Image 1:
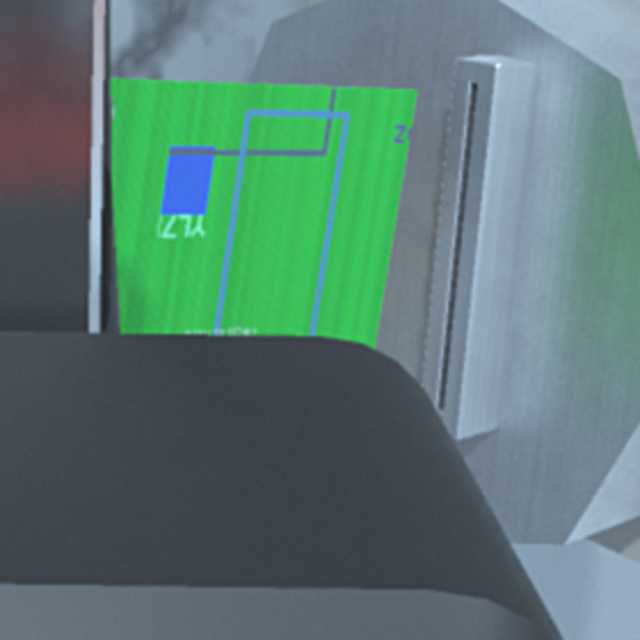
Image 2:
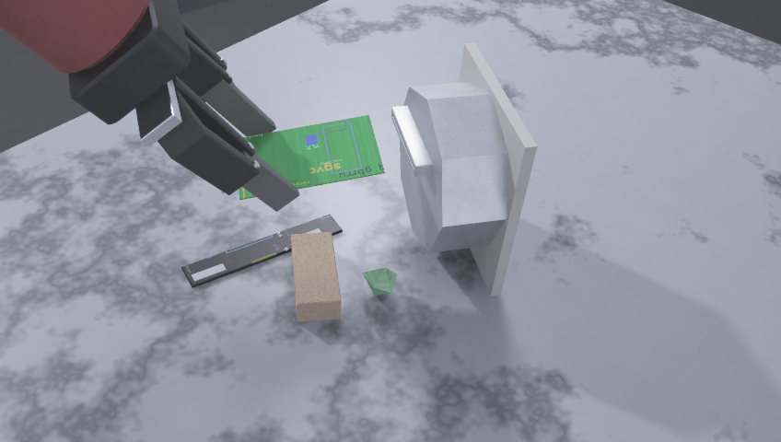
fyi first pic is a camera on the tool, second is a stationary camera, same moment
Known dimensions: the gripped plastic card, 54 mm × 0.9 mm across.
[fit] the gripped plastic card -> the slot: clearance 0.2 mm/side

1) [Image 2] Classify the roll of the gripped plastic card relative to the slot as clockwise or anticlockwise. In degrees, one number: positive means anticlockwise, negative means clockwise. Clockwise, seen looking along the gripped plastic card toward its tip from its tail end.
-3
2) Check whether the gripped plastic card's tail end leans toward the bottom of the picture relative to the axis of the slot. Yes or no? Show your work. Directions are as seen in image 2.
Tip at (376, 142)
50 mm back along its center line: (296, 157)
If it were straight, that would be at (295, 150)
The difference has a component of 7.1 px toward the bottom of the picture
At about 1.66 px/mm, that's 7.1 / 1.66 = 4.3 mm
Its tail end leans asin(4.3 / 50) = 5° that way, so its tip points toward the top of the picture
Final answer: yes
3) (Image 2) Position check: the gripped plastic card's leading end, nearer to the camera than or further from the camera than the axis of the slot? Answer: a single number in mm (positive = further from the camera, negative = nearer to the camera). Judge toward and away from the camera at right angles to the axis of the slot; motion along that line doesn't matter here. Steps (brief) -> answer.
Image 2: tip at (376, 142), slot at (402, 140)
Image 1: tip at (387, 262), slot at (456, 249)
Let g be the gap along the axis, d the offset away from image 2's camera, and s the offset downward in image 2
s ≈ 0.0 mm
In image 2 it looks 16.0 mm out along the axis: 0.97 g + 0.24 d = 16.0
In image 1 it looks 0.1 mm across the axis (down is positive): -0.96 d + 0.28 s = 0.1
Solving: g = 16.5 mm, d = -0.1 mm
Final answer: -0.1
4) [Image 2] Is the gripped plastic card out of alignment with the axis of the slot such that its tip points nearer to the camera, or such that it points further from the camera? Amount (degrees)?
7° nearer
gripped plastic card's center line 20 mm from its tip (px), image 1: (282, 266)
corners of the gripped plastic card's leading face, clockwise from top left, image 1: (412, 98), (416, 99), (363, 419), (359, 417)
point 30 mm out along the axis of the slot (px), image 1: (325, 271)
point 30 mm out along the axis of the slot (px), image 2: (355, 144)
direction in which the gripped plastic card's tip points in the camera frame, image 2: [0.98, -0.19, 0.08]
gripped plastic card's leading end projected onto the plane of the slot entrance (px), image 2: (402, 140)
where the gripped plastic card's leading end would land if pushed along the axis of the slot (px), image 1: (456, 250)
